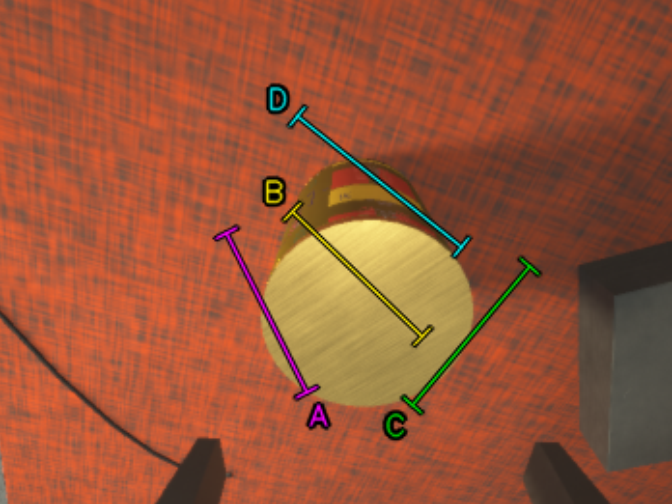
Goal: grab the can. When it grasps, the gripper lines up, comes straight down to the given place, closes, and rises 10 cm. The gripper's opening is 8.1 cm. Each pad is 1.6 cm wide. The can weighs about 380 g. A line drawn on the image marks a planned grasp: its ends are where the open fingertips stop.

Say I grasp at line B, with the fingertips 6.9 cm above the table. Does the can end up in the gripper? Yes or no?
Yes
